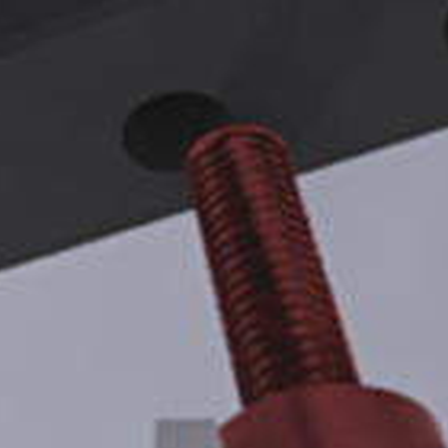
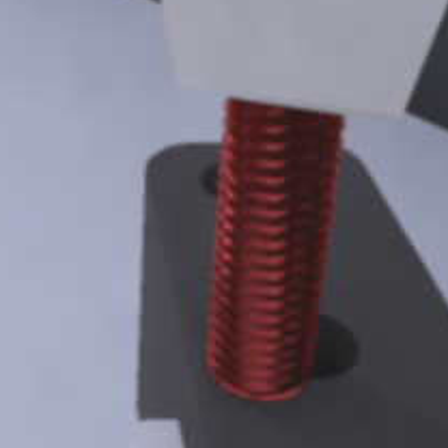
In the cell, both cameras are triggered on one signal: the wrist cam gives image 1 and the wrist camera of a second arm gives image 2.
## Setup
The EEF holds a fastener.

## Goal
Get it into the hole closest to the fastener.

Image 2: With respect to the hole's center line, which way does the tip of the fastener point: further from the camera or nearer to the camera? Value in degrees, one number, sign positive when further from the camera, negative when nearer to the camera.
1
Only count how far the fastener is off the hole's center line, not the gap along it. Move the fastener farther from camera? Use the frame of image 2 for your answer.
Yes
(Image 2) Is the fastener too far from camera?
No
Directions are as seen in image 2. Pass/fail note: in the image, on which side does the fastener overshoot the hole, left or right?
Left
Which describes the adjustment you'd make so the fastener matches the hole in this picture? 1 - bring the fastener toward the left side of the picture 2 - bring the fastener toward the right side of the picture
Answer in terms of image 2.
2
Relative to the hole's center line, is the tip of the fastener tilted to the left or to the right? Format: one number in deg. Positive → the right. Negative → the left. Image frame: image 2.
0
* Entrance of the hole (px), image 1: [177, 133]
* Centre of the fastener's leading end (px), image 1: [234, 158]
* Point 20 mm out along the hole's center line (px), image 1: [206, 266]
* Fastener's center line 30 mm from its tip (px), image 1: [293, 370]
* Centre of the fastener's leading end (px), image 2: [257, 368]
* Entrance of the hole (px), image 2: [304, 342]
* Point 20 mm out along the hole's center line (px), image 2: [322, 201]
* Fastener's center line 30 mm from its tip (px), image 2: [281, 144]
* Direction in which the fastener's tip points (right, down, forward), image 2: [0.05, 0.88, 0.48]
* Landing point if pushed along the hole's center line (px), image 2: [257, 370]
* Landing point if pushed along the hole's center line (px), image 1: [234, 157]
